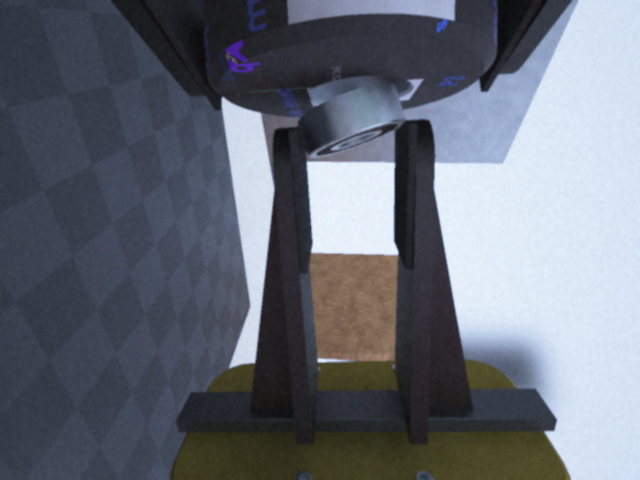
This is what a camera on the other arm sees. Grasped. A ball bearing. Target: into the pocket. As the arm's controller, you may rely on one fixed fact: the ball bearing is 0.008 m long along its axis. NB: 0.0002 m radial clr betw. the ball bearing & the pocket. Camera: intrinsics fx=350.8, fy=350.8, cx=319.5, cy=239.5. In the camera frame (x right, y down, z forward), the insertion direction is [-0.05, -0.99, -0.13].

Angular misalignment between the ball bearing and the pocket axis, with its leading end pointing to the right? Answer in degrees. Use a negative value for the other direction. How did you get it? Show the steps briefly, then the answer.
Leading end at (345, 107)
10 mm back along its center line: (358, 146)
If it were straight, that would be at (347, 149)
The difference has a component of 11.2 px to the right
At about 4.07 px/mm, that's 11.2 / 4.07 = 2.8 mm
Its tail end leans asin(2.8 / 10) = 16° that way, so its leading end points to the left
=> -16
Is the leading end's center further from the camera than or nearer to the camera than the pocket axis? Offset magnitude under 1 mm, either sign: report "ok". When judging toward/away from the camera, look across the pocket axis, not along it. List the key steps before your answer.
Leading end at (345, 107), pocket at (360, 93)
Gap along the axis ≈ 4.5 mm
Pushed straight in, it lands at (344, 87)
Its miss has a component of 6.6 px nearer to the camera
Scale that way ≈ 1.14 px/mm
Offset = 6.6 / 1.14 = 5.8 mm
=> nearer
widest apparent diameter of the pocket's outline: 100 px
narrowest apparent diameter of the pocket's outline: 27 px
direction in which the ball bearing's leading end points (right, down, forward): [-0.32, -0.94, -0.10]
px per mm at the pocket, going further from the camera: 1.1
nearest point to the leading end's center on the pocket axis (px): (360, 111)
